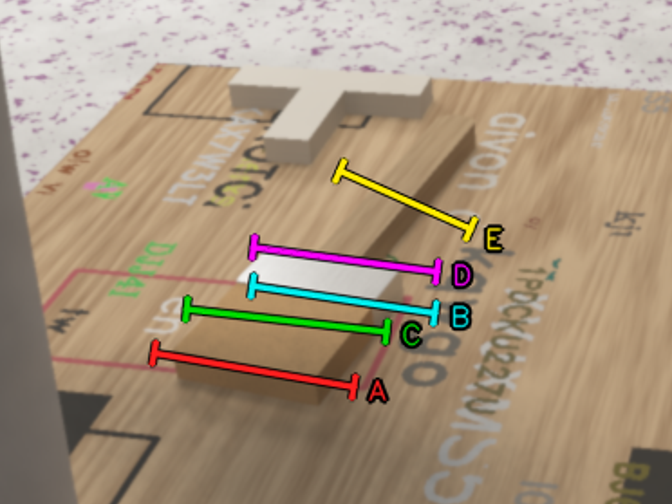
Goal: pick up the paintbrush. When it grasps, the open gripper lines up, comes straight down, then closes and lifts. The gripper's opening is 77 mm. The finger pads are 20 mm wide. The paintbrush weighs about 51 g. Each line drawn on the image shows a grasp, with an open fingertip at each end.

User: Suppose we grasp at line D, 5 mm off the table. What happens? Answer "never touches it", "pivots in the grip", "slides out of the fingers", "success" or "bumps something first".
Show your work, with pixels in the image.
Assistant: Open fingertips: (253, 247) and (437, 271)
Way in: clear.
The fingers overlap it by 8 mm from their tips.
Width at the pads: 37 mm
Once gripped, the pads press on it head-on.
Weight: about 51 g
Center of mass: (339, 267), 6 mm horizontally from the middle of where it's gripped
The pads can hold that.
Answer: success
